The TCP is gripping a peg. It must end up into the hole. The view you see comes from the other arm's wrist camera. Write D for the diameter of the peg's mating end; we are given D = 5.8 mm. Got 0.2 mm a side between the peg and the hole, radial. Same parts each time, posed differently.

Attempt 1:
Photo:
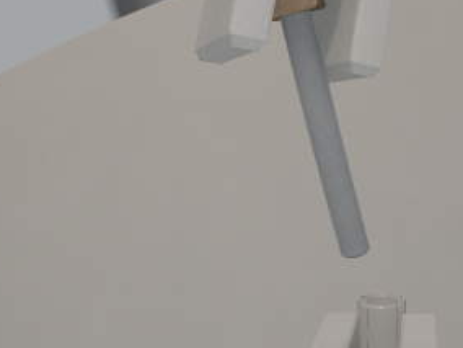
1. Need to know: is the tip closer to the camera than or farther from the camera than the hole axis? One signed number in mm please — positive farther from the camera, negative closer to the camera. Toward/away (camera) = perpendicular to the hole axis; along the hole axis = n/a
-2

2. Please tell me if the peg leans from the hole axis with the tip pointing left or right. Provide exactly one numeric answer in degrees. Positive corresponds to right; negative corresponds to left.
13

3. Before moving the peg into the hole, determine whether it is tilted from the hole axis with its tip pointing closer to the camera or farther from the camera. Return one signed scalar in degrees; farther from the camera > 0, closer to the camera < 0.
8

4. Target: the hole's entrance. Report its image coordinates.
(381, 299)

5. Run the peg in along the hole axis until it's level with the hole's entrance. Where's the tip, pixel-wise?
(357, 303)

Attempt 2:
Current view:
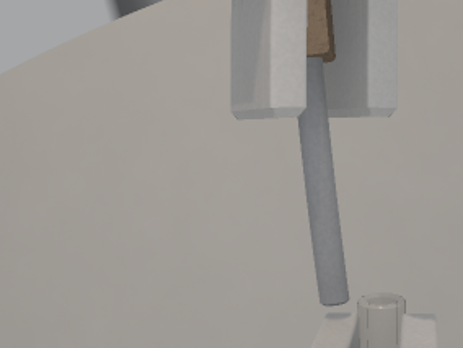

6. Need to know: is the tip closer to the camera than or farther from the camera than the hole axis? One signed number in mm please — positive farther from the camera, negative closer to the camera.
-6

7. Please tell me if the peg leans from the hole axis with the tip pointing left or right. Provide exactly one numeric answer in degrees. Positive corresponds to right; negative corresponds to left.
6

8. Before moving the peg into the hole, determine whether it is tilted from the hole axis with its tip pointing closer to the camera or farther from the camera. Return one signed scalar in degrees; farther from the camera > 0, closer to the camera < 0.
-5

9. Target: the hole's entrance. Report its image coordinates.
(381, 299)

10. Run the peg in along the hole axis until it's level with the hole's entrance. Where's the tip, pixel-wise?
(335, 309)

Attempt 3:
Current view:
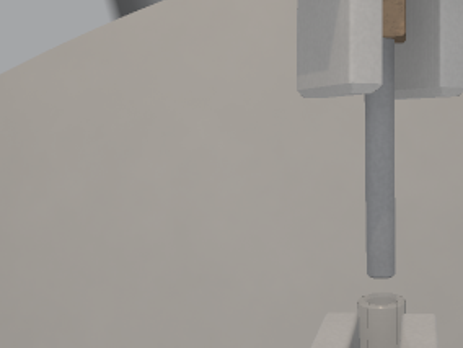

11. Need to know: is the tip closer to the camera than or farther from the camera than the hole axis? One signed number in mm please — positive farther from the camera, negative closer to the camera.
0

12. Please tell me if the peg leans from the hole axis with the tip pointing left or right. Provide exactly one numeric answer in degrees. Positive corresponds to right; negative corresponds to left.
0

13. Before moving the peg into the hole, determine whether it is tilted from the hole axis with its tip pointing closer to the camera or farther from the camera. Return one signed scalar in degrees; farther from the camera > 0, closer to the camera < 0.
0

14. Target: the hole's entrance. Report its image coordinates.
(381, 299)

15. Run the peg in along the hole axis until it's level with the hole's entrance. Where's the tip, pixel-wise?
(381, 299)

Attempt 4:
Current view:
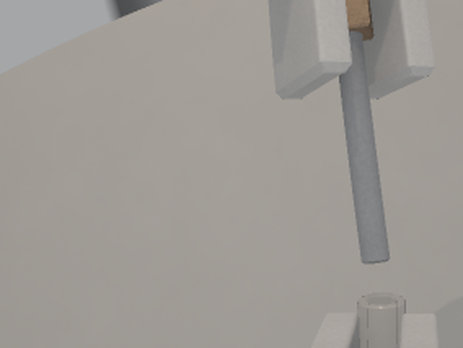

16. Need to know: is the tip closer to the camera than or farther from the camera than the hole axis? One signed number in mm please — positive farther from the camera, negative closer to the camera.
-1

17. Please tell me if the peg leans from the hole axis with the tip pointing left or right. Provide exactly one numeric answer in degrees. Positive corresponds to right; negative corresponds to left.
7

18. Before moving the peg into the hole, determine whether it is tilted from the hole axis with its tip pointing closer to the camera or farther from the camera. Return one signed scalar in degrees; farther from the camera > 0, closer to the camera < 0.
-10

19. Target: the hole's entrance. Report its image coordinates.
(381, 299)

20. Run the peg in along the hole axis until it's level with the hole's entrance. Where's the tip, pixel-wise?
(376, 300)

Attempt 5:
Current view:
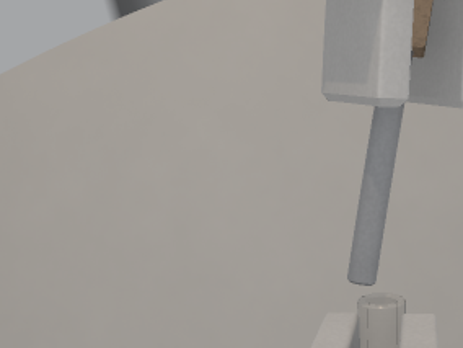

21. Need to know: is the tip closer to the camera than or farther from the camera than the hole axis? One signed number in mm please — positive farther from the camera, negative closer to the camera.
-2

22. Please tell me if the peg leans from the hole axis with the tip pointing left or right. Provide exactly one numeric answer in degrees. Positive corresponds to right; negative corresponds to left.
-10

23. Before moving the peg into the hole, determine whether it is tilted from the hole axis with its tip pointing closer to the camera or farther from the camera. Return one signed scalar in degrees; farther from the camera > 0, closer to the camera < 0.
-6

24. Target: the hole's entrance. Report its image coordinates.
(381, 299)

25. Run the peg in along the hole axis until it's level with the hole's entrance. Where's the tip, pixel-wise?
(361, 303)

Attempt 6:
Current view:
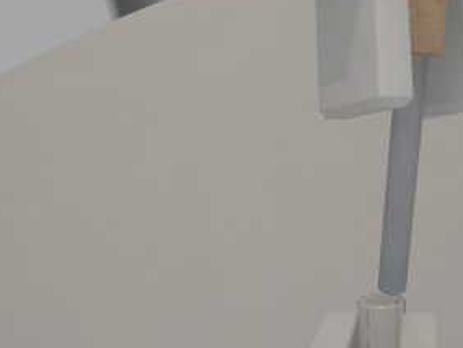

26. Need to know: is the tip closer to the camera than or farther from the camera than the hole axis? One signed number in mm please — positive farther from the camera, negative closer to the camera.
0

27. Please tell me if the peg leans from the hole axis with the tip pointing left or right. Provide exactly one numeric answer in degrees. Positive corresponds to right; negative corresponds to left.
-5

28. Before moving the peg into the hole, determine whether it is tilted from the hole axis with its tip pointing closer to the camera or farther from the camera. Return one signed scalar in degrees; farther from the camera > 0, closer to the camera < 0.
8

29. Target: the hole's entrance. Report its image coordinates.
(381, 299)

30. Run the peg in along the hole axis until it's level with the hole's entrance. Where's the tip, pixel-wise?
(391, 299)

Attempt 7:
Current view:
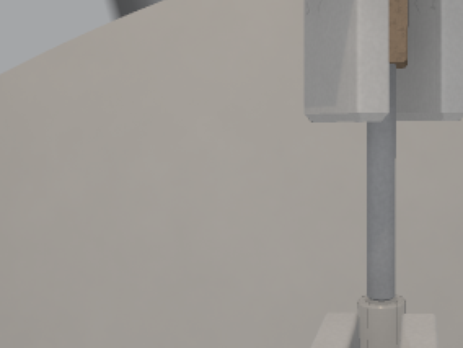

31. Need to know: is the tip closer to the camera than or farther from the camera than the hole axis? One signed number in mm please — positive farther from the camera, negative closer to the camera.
0

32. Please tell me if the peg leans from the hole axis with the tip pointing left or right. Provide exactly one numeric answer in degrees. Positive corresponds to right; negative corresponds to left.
-1

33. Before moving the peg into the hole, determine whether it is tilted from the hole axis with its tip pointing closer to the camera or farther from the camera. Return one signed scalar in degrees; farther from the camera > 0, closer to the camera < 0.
-2

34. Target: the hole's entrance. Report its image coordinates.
(381, 299)

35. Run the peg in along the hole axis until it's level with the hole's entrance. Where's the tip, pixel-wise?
(381, 299)

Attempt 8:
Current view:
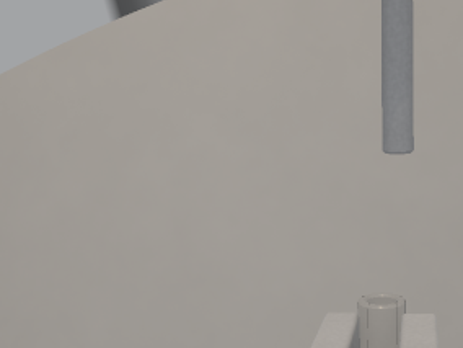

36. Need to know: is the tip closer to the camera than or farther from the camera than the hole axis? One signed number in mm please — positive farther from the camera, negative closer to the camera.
-6

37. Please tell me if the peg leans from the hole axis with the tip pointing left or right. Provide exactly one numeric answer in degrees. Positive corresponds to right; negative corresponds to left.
0

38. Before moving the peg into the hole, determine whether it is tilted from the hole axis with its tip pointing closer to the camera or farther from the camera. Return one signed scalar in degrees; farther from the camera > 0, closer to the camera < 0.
3

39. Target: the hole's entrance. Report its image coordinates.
(381, 299)

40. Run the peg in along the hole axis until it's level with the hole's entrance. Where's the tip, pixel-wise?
(399, 308)
